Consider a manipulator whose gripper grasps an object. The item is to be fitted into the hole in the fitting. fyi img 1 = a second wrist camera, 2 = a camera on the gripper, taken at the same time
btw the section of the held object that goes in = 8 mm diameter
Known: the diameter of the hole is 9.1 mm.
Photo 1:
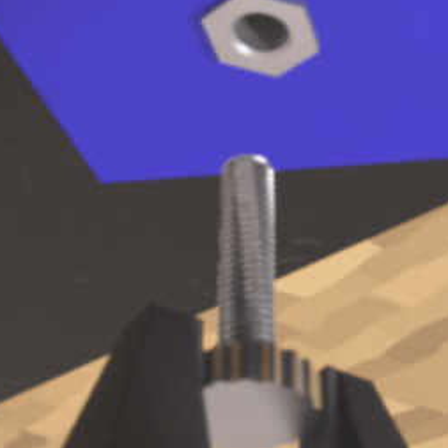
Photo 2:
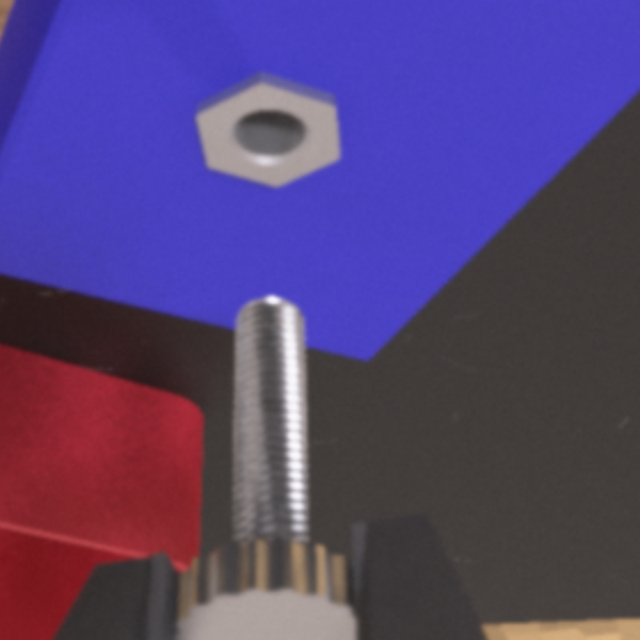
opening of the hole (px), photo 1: (260, 36)
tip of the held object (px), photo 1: (247, 170)
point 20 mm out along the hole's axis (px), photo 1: (243, 132)
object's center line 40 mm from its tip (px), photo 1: (246, 403)
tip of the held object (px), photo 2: (270, 318)
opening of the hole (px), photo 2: (269, 137)
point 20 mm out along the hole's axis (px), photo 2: (268, 270)
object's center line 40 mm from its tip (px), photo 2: (270, 620)
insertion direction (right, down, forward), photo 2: [0.00, -0.91, 0.41]
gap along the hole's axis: 28 mm
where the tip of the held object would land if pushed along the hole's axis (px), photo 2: (271, 127)
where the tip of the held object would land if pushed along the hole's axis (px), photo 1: (270, 32)
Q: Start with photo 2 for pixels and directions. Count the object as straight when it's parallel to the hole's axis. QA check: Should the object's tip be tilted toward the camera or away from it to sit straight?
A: The tip should be tilted 10° toward the camera.
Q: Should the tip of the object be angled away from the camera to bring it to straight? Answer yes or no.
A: no
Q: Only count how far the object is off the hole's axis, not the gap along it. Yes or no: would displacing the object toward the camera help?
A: No
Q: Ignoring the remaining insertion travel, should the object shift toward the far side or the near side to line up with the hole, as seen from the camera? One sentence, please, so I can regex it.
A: It should shift toward the far side.
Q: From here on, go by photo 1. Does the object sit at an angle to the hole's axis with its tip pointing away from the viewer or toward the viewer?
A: away
